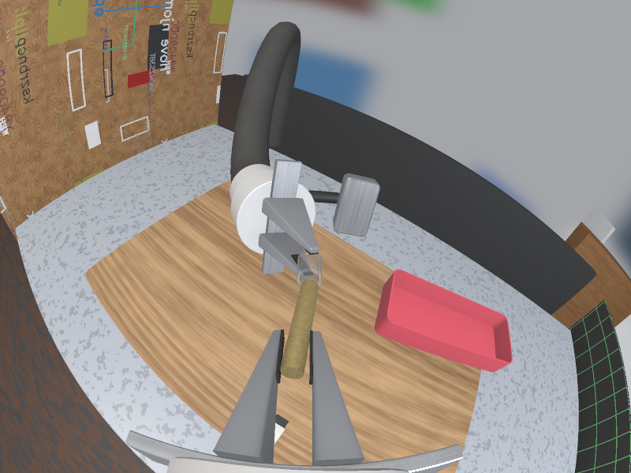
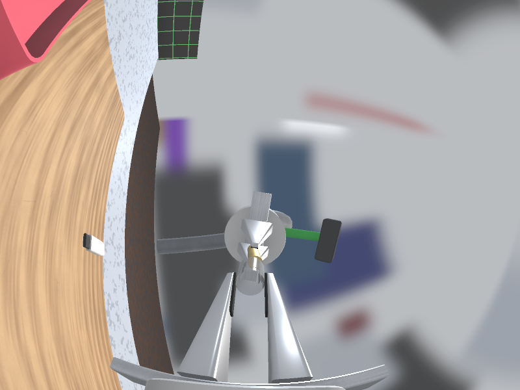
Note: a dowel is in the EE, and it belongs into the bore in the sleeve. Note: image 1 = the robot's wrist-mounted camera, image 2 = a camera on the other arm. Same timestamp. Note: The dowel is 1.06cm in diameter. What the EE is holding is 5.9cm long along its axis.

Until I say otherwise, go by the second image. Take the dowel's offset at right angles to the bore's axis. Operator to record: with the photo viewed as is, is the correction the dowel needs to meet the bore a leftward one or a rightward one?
Leftward
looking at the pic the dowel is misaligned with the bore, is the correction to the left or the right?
to the left
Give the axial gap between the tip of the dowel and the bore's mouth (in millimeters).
10.3 mm
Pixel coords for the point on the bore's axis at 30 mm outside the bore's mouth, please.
(253, 254)
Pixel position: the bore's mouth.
(251, 268)
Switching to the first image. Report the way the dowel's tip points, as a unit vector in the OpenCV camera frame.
[0.12, -0.49, 0.86]
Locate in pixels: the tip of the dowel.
(309, 286)
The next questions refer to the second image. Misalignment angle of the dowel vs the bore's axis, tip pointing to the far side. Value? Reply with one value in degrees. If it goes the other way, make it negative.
-7
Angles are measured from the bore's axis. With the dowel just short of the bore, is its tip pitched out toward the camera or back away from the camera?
Out toward the camera
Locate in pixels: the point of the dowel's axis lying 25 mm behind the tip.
(254, 256)
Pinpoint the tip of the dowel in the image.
(255, 262)
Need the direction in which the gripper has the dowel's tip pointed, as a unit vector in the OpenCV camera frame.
[0.07, -0.10, -0.99]
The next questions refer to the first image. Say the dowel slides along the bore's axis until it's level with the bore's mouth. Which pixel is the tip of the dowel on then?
(310, 276)
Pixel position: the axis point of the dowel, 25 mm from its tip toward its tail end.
(303, 317)
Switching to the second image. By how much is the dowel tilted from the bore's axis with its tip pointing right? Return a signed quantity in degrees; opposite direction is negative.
3
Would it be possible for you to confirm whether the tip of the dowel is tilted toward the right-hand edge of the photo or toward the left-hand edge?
It is tilted toward the right-hand edge.
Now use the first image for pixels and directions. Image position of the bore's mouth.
(309, 279)
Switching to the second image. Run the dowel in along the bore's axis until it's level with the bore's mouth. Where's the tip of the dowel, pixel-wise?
(255, 268)
